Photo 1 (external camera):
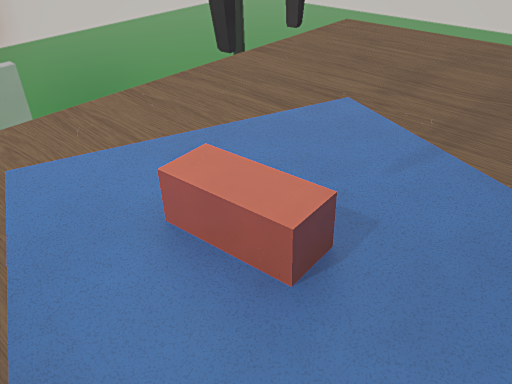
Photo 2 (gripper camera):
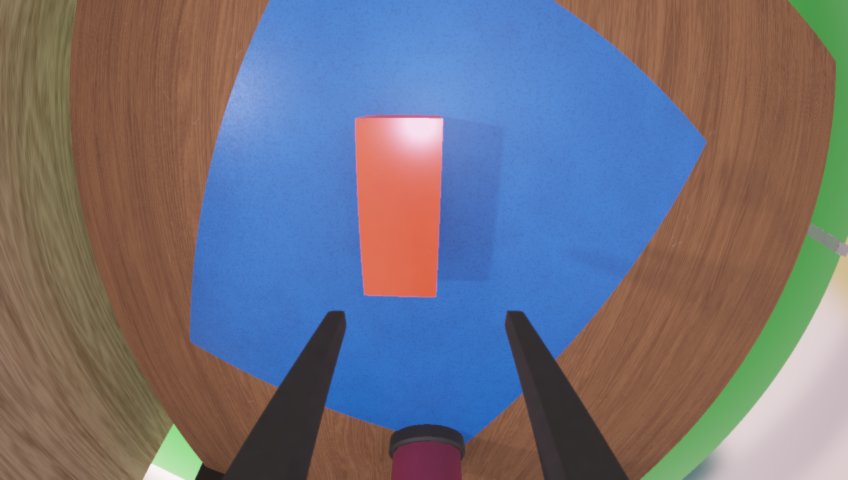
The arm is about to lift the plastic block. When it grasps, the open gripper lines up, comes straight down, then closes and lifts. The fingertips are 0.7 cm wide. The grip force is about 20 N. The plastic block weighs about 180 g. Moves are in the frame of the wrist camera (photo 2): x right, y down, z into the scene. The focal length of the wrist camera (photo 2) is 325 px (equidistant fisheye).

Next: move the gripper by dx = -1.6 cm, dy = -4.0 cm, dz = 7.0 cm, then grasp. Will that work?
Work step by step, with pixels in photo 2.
Open fingertips: [346, 215] and [444, 215]
Their height above the table: 4.4 cm
Way in: clear.
Between the pads: nothing. They close 0.3 cm short of it.
Answer: No

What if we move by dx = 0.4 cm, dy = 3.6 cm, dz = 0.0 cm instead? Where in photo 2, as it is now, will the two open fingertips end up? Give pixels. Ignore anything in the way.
[361, 411] and [509, 410]

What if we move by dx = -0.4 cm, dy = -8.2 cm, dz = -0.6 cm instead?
[336, 77] and [494, 75]

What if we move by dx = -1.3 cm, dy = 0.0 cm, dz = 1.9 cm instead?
[324, 305] and [460, 307]

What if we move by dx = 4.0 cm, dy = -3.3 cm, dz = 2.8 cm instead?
[457, 224] and [577, 225]
